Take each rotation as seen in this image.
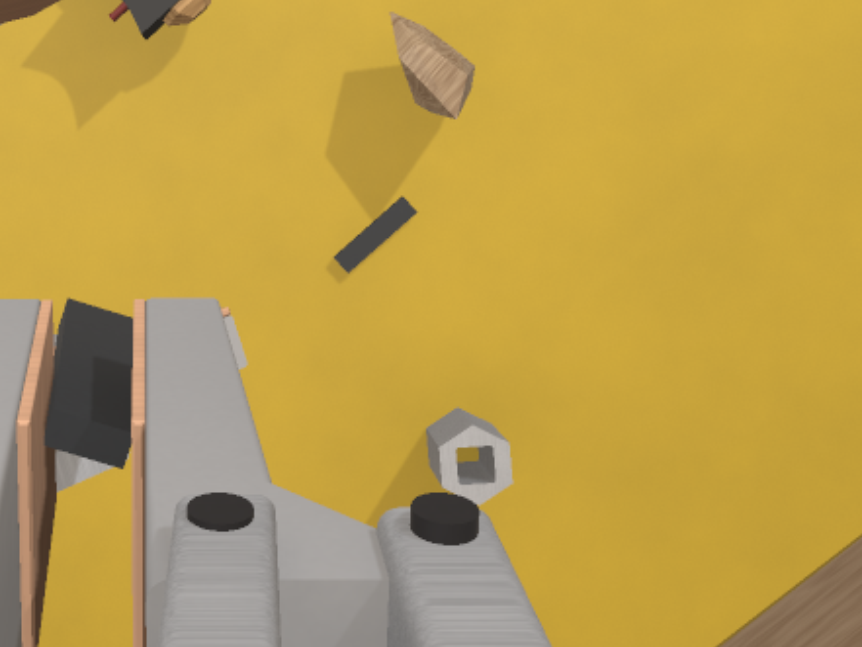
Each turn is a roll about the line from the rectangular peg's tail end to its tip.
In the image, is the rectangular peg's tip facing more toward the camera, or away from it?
away
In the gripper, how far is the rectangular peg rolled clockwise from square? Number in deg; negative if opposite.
18
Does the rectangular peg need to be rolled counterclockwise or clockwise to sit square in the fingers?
counterclockwise
